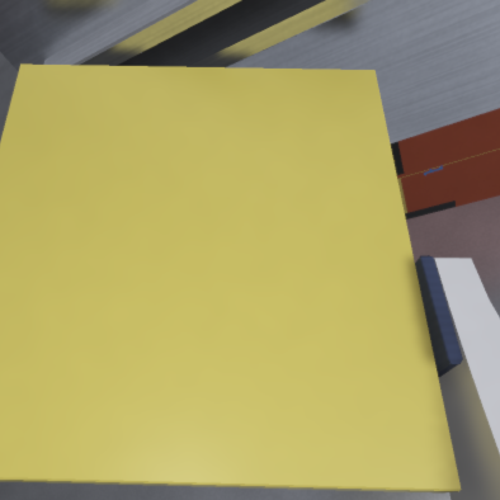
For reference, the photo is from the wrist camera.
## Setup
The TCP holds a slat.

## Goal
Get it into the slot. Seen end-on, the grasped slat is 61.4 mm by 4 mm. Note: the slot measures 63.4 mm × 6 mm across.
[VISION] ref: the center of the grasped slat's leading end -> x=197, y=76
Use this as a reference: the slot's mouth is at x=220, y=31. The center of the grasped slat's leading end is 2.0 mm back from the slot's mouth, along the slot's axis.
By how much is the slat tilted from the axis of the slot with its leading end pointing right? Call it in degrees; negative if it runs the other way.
-1
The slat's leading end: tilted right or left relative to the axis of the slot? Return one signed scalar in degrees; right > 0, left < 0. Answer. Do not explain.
-1
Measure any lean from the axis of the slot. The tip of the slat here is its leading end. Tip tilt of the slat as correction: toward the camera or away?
As correction, the tip should be tilted 5° away from the camera.
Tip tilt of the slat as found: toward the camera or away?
As found, the tip is tilted 5° toward the camera.
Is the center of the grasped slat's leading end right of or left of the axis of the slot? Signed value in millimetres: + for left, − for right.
3.7
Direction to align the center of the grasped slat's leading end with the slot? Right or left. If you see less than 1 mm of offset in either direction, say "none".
Right
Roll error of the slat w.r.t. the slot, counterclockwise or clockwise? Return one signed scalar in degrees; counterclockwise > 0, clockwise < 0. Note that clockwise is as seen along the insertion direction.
-29
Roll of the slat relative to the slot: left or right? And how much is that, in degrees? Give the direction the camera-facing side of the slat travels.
29 degrees right
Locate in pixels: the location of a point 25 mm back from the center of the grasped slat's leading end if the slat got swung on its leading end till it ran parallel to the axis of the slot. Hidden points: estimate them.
x=190, y=180
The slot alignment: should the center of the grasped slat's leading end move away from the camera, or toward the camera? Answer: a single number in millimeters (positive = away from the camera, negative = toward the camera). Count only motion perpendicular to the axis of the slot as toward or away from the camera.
-6.8
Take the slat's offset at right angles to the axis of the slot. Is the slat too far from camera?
Yes
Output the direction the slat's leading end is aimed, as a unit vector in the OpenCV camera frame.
[0.02, -0.91, 0.42]
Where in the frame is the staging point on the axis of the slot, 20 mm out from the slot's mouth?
x=218, y=111
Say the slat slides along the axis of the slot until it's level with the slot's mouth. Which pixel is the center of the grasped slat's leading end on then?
x=197, y=69
